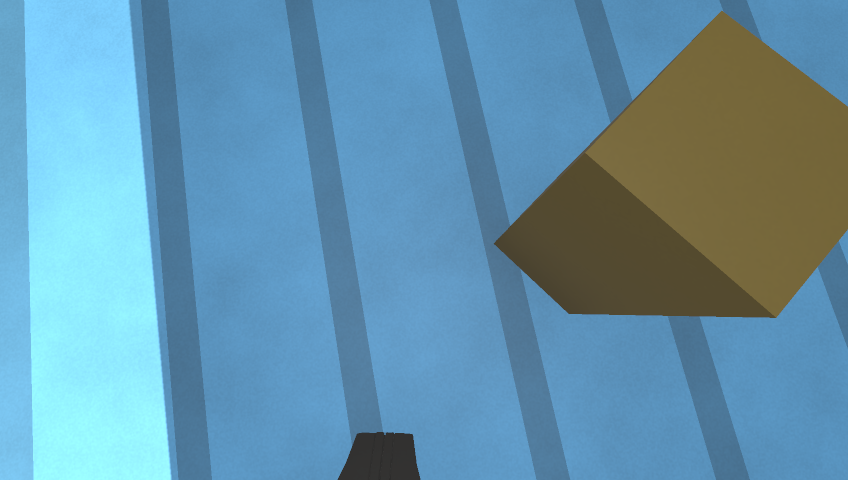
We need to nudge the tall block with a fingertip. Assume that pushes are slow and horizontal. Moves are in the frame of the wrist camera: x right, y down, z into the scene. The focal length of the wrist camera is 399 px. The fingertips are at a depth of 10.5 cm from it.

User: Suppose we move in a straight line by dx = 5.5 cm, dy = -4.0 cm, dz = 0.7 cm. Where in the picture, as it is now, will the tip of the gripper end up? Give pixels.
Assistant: (584, 285)

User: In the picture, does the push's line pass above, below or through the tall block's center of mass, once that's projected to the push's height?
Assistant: Below it

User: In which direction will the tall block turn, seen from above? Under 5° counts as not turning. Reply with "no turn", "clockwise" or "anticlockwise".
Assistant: anticlockwise
